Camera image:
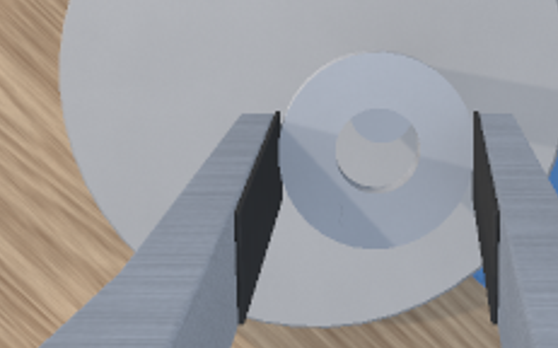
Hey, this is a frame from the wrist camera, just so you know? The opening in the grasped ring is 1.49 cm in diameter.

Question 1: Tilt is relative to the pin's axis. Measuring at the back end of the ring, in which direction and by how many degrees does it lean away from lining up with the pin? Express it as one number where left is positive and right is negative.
-7.3°

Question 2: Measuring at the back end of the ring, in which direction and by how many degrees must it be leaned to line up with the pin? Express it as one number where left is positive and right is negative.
+7.3°
